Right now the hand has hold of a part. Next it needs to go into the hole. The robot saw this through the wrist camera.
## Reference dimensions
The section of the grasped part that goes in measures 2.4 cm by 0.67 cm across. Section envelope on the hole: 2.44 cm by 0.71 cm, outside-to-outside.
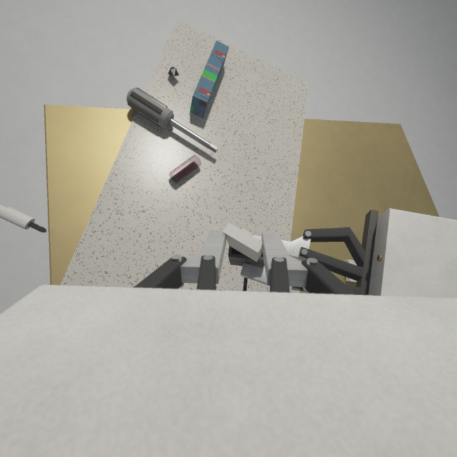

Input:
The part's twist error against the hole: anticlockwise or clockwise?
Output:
The twist error is clockwise.

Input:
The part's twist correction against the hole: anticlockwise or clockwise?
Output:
The twist correction is anticlockwise.

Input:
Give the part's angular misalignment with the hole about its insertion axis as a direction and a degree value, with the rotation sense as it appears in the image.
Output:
clockwise 26 deg

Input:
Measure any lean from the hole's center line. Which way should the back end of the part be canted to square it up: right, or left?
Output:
It should be canted right.

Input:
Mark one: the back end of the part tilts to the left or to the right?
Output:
left

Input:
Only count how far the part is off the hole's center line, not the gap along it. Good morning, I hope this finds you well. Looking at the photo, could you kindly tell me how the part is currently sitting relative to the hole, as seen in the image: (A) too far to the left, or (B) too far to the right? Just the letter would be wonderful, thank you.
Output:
A

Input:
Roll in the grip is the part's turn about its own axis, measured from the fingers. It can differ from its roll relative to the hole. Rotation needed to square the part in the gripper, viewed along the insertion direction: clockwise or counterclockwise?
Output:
Counterclockwise
